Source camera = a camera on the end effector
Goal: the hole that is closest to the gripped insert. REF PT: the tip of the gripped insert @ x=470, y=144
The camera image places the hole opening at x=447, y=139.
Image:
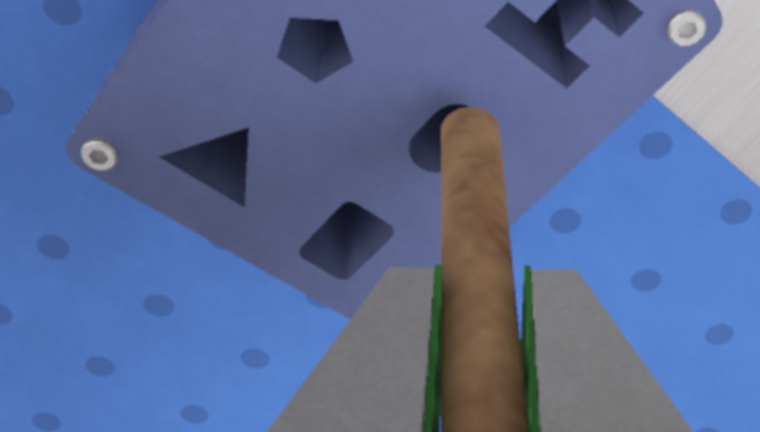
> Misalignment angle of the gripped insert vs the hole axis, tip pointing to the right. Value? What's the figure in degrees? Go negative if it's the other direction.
-1

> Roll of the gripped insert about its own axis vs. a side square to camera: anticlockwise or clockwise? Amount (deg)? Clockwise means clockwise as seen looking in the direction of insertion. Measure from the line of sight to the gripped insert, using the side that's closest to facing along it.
clockwise, 2°

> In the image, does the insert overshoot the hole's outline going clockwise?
No.

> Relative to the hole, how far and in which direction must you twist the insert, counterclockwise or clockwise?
Twist it 40° clockwise.

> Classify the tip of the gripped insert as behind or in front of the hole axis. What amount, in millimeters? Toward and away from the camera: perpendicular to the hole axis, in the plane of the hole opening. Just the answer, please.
in front, 4.4 mm

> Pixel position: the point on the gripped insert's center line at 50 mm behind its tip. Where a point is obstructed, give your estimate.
x=481, y=383

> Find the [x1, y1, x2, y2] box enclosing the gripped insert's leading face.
[444, 108, 495, 177]

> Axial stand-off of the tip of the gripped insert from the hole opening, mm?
8.1 mm

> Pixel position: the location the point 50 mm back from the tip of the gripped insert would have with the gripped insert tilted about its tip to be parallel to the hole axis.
x=476, y=382

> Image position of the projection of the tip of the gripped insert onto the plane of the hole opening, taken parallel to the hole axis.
x=469, y=117
